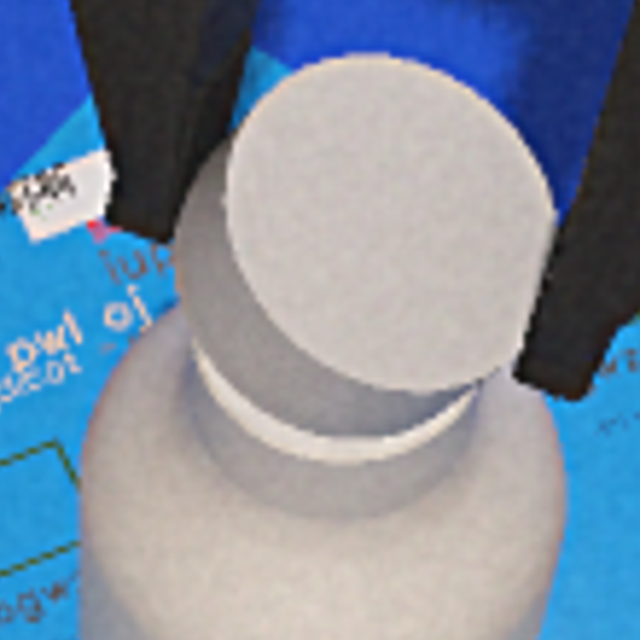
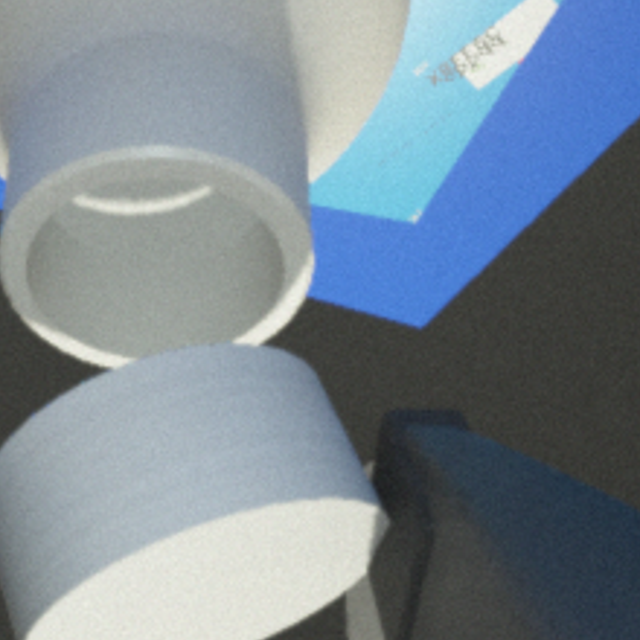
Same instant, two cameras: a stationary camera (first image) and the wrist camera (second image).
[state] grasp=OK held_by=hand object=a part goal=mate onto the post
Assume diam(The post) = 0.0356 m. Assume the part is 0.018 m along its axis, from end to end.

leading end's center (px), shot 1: (334, 276)
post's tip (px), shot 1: (340, 326)
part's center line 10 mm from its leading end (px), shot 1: (368, 245)
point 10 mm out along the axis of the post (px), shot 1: (345, 285)
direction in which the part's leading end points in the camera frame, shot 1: [-0.31, 0.36, 0.88]
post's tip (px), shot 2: (154, 281)
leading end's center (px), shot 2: (152, 464)
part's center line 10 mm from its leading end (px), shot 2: (183, 541)
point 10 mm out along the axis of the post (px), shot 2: (152, 353)
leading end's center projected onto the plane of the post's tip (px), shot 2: (156, 312)
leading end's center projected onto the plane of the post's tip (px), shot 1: (325, 363)

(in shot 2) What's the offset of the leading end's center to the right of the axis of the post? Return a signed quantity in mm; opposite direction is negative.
0.4

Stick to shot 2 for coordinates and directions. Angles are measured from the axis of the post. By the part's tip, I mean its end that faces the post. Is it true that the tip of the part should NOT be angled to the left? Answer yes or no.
yes

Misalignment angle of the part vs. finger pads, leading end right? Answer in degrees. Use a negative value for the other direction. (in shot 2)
-20

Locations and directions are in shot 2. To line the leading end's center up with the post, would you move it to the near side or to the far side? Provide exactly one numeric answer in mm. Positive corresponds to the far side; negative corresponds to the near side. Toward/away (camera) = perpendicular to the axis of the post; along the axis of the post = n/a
-5.3

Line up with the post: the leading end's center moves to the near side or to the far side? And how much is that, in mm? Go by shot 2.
5.3 mm to the near side

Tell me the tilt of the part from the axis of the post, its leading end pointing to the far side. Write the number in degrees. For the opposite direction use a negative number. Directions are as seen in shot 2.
1

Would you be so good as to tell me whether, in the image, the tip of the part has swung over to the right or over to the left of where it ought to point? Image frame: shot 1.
It has swung 19° over to the left.

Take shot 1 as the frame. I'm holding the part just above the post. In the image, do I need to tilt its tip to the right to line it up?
Yes

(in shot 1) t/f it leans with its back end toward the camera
true

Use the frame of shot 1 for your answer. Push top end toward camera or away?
away
